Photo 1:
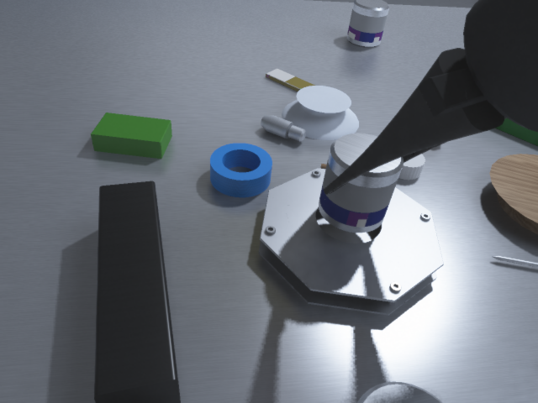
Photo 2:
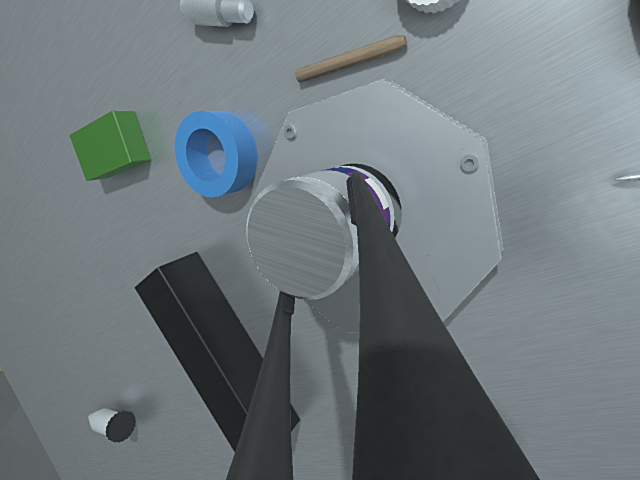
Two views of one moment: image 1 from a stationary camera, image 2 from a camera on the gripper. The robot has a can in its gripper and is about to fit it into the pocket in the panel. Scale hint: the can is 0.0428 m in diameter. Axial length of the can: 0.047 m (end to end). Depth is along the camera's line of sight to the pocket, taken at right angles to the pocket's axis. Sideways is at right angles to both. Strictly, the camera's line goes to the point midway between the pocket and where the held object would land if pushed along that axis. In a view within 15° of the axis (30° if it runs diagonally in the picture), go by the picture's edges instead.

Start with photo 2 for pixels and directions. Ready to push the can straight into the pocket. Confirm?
Yes. It's lined up and straight, so push it straight in.
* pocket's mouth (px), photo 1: [348, 218]
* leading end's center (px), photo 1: [350, 211]
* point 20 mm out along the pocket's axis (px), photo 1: [355, 196]
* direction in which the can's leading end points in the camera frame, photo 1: [-0.09, 0.75, 0.66]
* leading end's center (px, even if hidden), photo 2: [348, 214]
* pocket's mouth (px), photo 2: [355, 211]
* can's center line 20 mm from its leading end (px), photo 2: [328, 224]
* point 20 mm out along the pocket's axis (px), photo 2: [336, 221]
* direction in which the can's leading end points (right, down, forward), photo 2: [0.47, -0.27, 0.84]
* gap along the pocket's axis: 6.5 mm
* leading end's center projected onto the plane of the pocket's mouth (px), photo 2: [354, 211]
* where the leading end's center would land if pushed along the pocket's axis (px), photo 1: [348, 218]
